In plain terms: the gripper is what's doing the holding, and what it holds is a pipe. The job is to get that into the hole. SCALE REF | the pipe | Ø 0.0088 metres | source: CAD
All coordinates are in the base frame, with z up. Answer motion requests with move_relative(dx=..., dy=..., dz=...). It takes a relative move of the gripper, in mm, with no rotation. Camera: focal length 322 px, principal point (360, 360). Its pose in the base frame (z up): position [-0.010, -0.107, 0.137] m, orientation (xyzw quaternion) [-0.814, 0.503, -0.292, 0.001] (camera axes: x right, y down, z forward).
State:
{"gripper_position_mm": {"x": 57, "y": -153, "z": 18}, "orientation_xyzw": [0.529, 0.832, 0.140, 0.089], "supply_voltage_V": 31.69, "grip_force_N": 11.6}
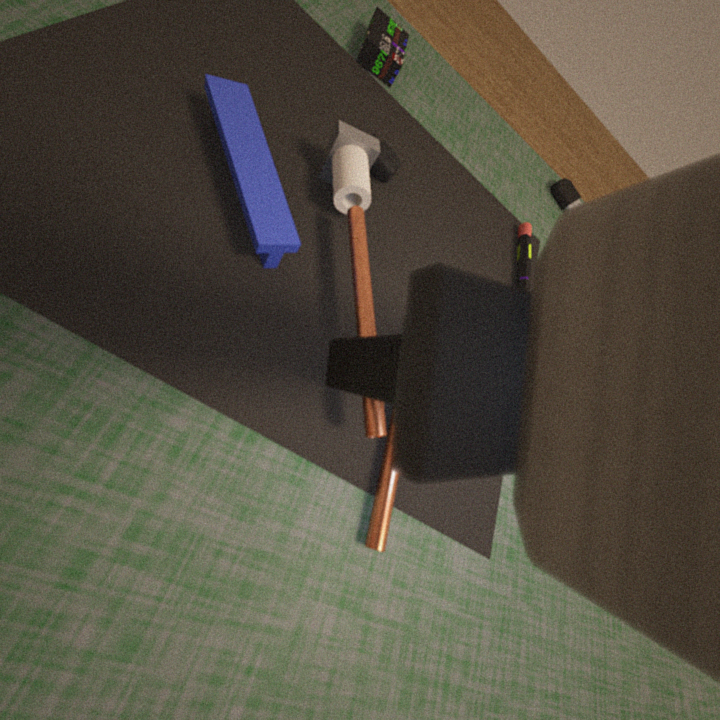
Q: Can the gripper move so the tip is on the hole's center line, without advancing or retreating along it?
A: move_relative(dx=0, dy=0, dz=-3)
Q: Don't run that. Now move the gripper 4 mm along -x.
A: move_relative(dx=-4, dy=0, dz=0)
